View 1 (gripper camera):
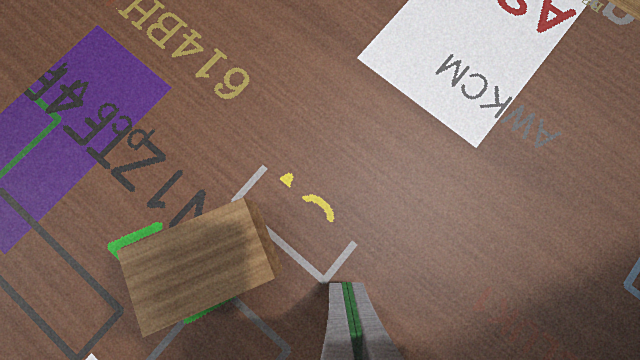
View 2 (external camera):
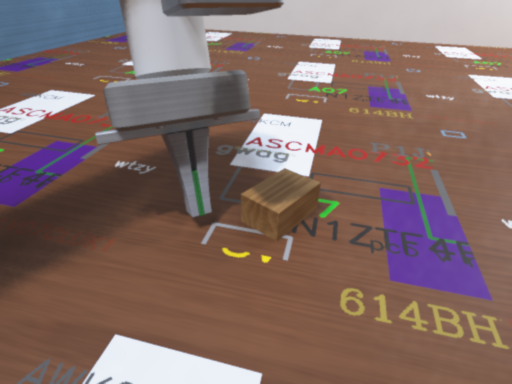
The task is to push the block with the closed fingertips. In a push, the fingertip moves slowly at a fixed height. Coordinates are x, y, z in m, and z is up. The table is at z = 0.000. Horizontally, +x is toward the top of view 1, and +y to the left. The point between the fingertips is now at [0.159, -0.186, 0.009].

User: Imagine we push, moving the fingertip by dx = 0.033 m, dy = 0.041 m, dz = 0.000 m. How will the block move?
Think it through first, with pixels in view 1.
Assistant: The push goes from [346, 300] to [245, 216].
In view 1, it goes mostly left.
The center of mass is at [207, 260].
The push's line passes above the center of mass.
Pushing left, above the center of mass, turns it counterclockwise.
Answer: It slides, and turns counterclockwise by about 30° (seen from above).
